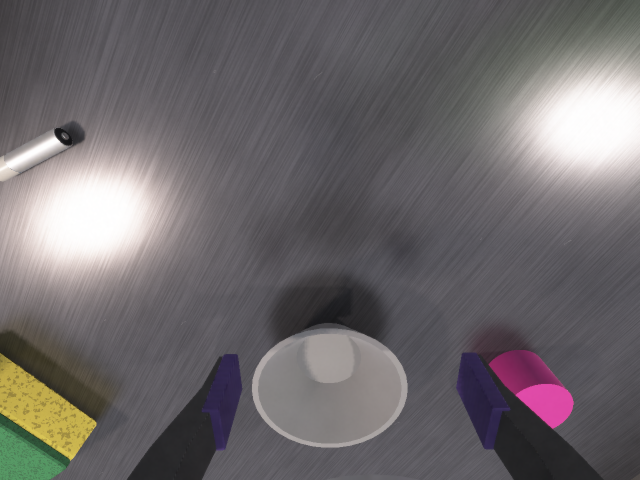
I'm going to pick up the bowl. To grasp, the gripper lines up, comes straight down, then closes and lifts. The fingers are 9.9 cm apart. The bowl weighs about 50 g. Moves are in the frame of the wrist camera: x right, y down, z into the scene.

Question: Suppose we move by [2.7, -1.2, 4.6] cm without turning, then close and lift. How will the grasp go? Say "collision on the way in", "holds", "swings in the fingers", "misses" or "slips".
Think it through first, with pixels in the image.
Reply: Open fingertips: [304, 322] and [473, 321]
Their height above the table: 1.4 cm
Way in: a finger hits the bowl at [301, 332].
Answer: collision on the way in

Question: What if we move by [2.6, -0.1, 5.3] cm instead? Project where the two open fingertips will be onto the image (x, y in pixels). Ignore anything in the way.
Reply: [303, 337] and [466, 336]

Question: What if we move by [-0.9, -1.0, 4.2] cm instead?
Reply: [241, 327] and [413, 326]

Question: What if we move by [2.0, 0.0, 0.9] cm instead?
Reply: [285, 365] and [492, 363]

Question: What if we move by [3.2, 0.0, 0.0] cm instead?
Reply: [310, 372] and [528, 370]

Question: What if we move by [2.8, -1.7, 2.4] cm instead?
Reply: [304, 321] and [493, 319]

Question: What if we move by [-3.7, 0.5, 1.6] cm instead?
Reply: [174, 369] and [371, 368]

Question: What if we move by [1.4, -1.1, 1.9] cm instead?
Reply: [275, 336] and [470, 335]

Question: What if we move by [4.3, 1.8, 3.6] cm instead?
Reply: [332, 380] and [510, 379]
